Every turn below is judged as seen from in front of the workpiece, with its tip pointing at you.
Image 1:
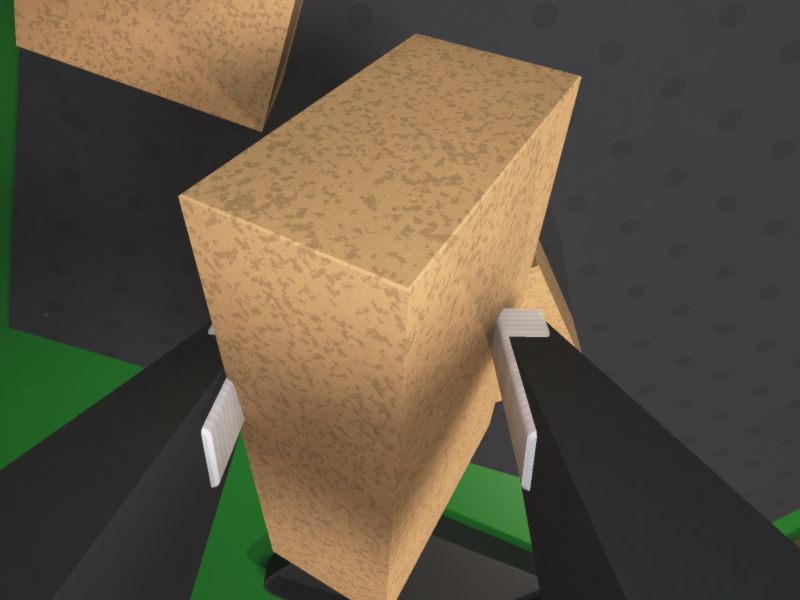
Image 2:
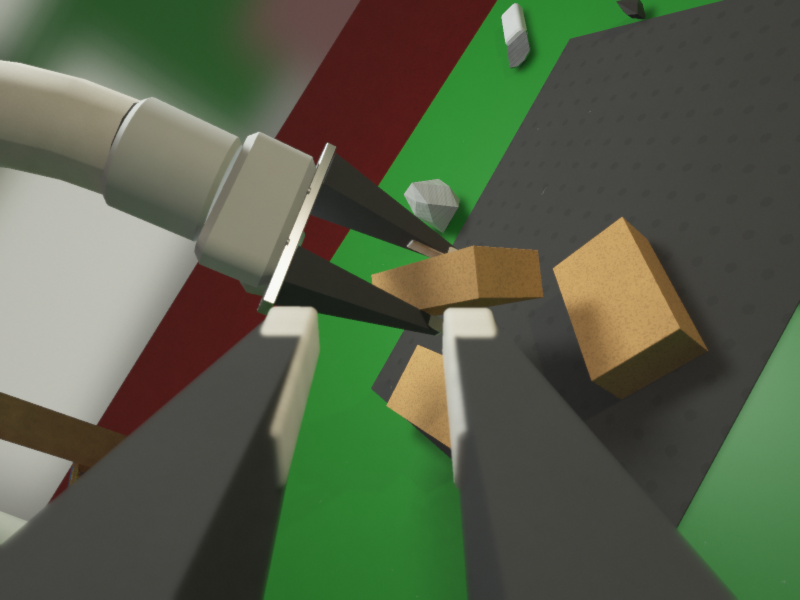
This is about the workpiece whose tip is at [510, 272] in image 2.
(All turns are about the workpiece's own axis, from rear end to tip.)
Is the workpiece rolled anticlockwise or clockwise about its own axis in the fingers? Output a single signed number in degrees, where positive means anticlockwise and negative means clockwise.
28
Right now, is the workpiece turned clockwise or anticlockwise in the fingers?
Anticlockwise
